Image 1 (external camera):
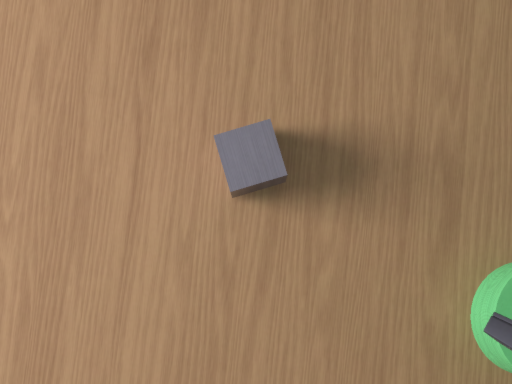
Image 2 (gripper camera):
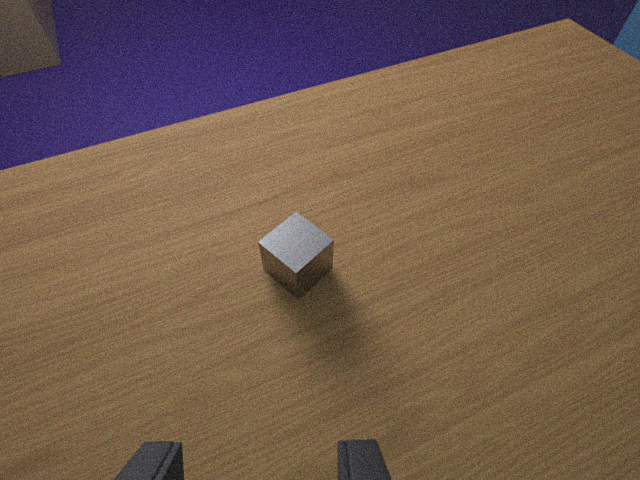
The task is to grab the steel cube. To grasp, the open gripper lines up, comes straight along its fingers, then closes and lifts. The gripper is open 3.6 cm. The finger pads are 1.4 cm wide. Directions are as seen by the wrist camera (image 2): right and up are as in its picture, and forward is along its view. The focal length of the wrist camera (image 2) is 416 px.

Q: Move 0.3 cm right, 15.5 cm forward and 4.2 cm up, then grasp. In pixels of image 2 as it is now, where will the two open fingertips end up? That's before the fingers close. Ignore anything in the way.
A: (272, 259) and (332, 258)

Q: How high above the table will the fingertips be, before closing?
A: 2.0 cm

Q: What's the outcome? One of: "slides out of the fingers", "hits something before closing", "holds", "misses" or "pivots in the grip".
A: hits something before closing

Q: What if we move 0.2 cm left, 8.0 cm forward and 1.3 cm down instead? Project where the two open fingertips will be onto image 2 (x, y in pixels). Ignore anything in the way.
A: (240, 397) and (325, 396)
